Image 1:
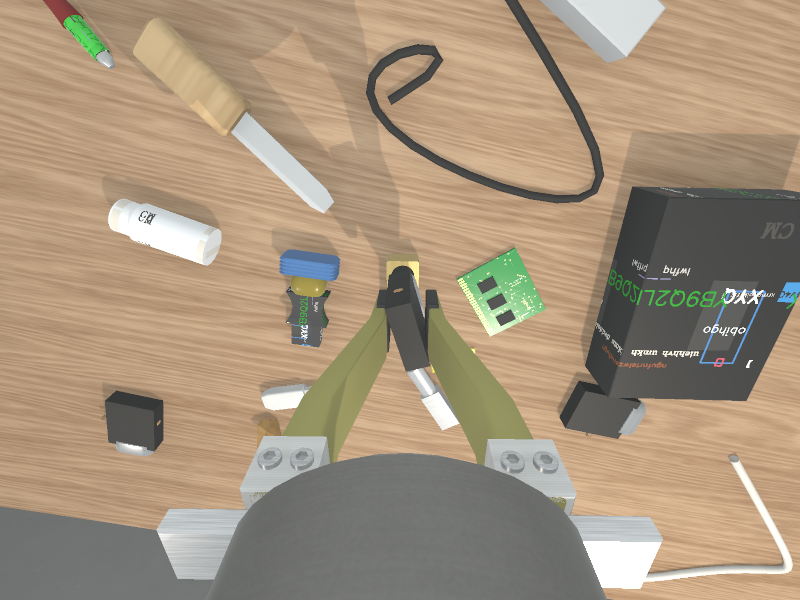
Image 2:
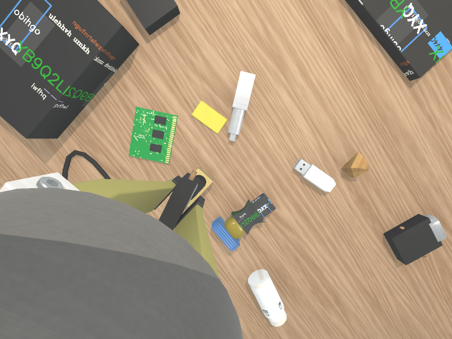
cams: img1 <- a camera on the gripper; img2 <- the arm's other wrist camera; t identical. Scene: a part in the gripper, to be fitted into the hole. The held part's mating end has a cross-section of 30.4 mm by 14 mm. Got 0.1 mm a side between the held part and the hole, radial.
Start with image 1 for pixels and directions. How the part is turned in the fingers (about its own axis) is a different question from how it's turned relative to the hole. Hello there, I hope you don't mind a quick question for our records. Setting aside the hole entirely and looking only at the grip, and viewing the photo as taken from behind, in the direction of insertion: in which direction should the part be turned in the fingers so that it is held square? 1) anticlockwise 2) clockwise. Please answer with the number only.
2

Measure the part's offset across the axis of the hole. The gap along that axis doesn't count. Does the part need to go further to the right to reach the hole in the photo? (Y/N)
N

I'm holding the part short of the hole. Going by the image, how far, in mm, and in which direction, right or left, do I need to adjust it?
3.3 mm, left

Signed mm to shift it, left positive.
3.3 mm

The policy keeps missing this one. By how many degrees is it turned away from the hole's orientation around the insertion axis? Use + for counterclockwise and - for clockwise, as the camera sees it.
16.0°

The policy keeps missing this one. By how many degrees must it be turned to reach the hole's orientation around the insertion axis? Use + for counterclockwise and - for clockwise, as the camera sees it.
-16.0°

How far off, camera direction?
2.6 mm too close to the camera.

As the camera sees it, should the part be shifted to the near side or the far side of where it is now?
the far side
